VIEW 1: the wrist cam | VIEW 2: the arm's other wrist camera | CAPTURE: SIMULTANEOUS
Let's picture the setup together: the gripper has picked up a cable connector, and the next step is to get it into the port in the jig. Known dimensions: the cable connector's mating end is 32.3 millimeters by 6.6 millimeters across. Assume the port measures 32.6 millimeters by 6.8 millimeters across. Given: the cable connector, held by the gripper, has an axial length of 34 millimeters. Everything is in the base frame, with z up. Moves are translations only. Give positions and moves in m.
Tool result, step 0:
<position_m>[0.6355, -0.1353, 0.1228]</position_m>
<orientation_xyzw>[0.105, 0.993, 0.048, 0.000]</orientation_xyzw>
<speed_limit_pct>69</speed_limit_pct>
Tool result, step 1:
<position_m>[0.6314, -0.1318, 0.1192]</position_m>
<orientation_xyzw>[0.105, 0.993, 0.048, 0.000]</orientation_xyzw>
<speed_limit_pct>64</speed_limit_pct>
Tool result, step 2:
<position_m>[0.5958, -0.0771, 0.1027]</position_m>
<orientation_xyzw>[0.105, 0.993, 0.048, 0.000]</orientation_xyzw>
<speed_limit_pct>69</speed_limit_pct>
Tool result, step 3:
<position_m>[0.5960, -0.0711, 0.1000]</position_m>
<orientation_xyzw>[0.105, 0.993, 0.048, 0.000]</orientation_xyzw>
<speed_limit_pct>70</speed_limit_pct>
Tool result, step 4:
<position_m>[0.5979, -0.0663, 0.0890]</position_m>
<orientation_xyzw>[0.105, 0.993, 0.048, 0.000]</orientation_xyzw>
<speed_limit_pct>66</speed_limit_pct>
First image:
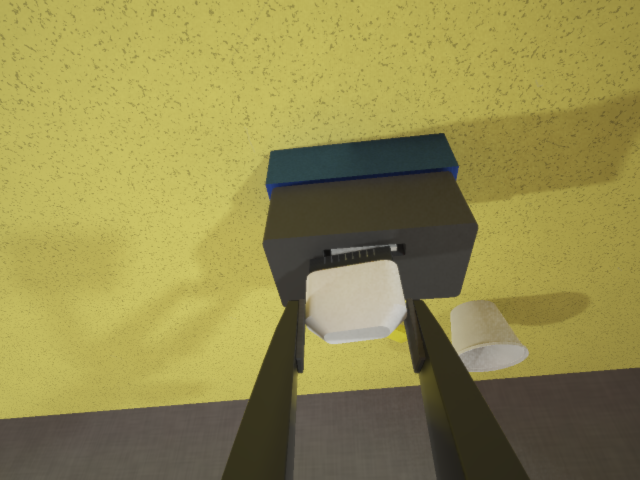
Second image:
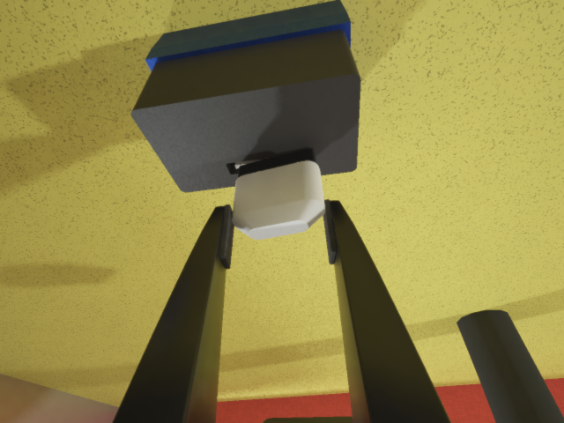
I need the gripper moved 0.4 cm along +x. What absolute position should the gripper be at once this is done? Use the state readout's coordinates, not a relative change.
[0.6019, -0.0663, 0.0890]
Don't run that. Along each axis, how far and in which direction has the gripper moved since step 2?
[0.0021, 0.0108, -0.0137]
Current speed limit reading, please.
66%
